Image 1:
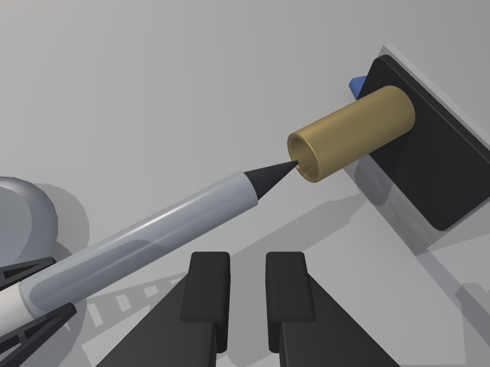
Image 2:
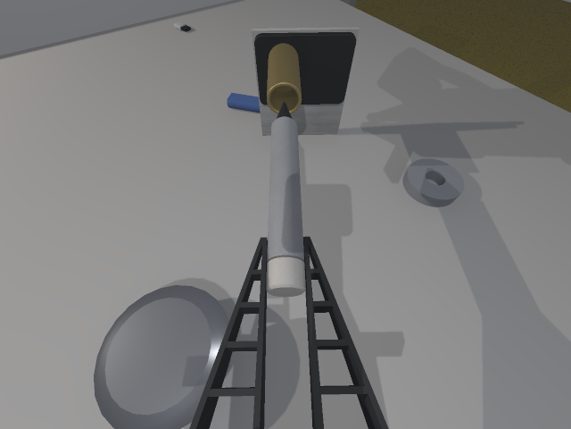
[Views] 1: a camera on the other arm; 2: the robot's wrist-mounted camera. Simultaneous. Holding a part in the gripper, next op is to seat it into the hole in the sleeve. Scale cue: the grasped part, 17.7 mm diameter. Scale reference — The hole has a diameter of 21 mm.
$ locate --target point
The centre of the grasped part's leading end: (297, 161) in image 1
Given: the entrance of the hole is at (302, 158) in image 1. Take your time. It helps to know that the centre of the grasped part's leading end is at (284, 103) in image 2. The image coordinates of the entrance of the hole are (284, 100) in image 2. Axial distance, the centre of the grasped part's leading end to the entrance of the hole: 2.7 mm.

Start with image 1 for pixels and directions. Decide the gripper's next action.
It's lined up and straight, so guide it straight in.
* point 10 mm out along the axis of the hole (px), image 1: (285, 167)
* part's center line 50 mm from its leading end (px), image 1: (204, 210)
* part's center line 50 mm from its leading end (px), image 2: (284, 151)
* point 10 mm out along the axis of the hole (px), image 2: (284, 108)
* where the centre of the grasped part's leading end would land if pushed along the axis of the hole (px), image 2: (284, 101)
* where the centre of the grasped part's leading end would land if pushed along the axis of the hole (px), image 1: (302, 159)
